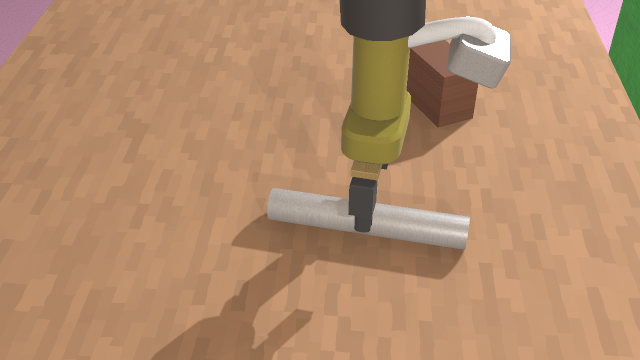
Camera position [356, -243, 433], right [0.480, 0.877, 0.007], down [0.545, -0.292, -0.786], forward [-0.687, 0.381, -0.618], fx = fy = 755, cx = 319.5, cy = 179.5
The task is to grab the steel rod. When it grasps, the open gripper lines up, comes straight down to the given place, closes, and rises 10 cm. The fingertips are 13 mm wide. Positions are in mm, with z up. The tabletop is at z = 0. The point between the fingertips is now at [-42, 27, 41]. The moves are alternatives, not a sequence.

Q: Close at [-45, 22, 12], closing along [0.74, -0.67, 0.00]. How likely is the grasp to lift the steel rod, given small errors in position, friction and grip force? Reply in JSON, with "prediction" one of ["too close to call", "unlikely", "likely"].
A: {"prediction": "likely"}

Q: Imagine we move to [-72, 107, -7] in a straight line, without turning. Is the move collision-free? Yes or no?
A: No

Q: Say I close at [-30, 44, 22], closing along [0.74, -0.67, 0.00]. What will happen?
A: It slips out of the fingers as they lift.

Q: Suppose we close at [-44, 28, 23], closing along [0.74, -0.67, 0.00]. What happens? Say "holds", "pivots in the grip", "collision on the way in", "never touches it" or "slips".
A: slips

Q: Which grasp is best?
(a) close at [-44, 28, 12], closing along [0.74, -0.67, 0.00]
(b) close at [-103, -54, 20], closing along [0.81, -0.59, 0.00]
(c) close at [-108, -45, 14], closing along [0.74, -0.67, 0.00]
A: (a)

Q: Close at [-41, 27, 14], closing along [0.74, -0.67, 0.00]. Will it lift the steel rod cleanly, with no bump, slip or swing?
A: Yes.

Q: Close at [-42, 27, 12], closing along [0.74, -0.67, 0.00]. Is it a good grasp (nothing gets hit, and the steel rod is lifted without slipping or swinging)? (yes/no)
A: yes
